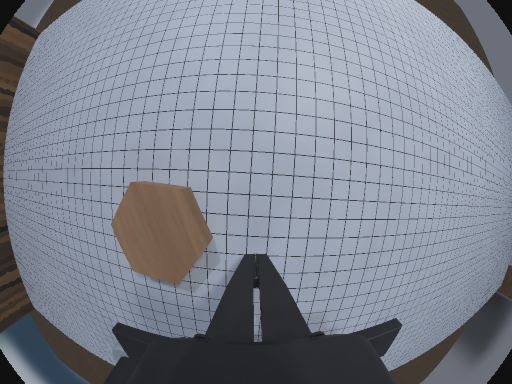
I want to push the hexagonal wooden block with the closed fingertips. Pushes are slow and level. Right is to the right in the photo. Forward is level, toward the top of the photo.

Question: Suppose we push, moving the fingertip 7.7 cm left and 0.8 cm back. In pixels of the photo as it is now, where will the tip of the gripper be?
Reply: [164, 261]

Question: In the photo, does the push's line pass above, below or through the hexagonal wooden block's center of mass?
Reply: Below it

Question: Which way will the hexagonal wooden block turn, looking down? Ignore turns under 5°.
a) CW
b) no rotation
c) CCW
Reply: a

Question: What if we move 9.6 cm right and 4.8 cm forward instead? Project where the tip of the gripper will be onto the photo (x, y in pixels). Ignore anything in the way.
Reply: [371, 195]

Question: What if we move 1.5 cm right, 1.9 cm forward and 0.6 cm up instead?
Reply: [277, 236]

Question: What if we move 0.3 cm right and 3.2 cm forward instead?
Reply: [260, 217]

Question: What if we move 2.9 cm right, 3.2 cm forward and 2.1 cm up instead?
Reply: [301, 223]

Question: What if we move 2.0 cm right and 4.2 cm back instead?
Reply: [278, 299]

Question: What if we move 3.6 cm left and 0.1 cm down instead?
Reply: [210, 255]
